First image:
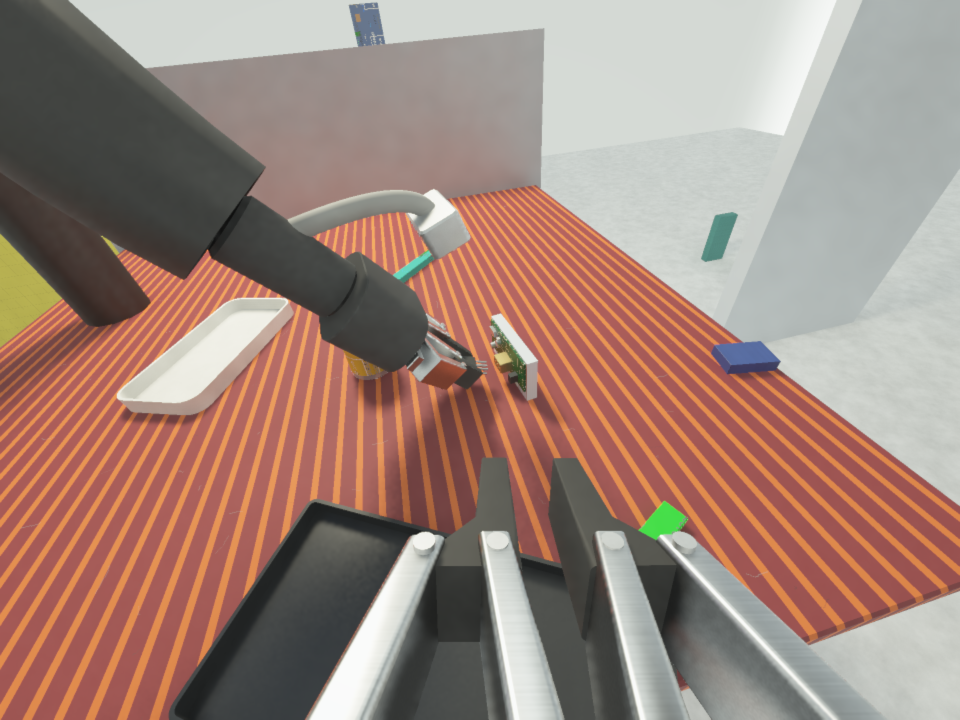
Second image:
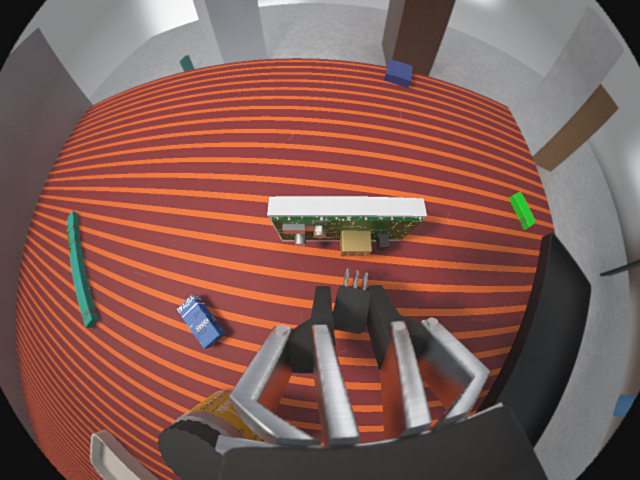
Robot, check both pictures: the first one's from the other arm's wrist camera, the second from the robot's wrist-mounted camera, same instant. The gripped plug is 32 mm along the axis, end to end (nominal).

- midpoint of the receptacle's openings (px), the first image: (497, 364)
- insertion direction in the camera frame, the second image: [0.00, -0.94, 0.34]
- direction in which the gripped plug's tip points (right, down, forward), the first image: [0.97, 0.07, 0.22]
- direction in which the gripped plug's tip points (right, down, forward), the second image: [0.22, -0.79, 0.57]
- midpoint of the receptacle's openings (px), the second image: (355, 254)
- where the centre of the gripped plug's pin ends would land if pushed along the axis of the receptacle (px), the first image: (497, 364)
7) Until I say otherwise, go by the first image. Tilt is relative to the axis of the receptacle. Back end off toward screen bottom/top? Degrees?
Toward screen top, 20°
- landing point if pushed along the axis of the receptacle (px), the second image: (355, 254)
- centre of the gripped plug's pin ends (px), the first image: (486, 367)
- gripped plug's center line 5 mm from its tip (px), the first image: (481, 367)
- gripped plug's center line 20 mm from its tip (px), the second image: (350, 308)
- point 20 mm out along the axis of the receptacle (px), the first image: (477, 370)
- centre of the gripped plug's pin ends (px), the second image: (356, 273)
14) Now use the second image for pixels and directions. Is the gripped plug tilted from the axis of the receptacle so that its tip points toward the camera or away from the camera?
away
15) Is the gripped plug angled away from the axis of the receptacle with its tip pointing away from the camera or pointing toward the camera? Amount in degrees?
away, 18°
